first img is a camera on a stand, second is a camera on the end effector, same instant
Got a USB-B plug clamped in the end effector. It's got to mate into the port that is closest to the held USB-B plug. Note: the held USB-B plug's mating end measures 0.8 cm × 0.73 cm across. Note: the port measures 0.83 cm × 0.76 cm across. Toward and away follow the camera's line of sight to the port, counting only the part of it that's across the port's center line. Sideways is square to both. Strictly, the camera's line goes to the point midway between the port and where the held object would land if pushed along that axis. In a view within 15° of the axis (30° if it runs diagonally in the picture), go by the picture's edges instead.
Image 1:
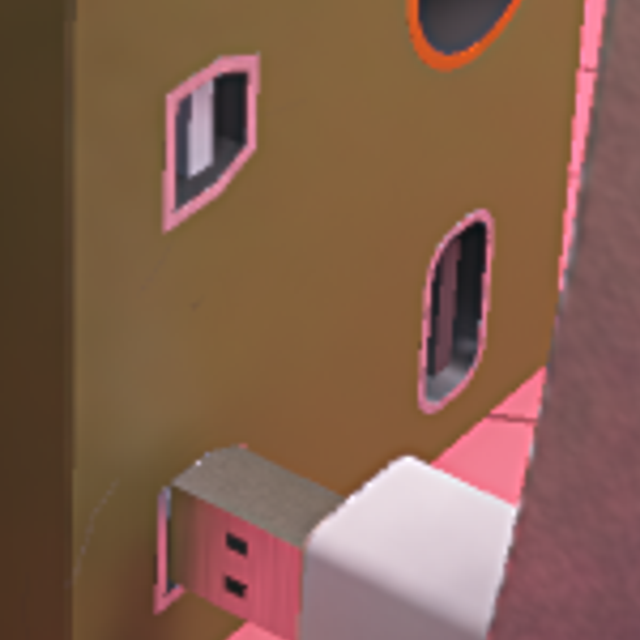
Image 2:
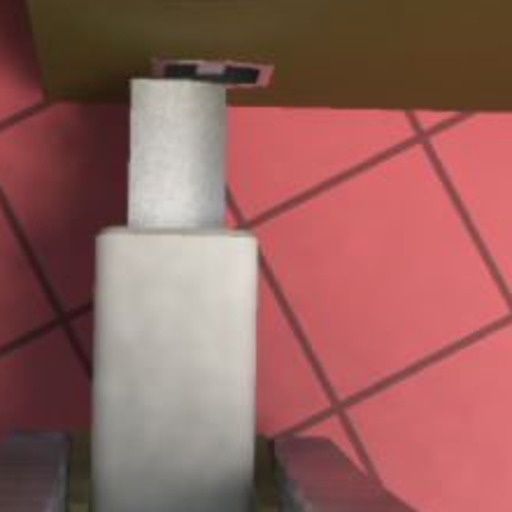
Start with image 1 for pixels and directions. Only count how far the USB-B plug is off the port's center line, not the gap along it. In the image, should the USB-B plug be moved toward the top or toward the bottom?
Bottom
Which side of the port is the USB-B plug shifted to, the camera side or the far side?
The camera side, 4.9 mm.
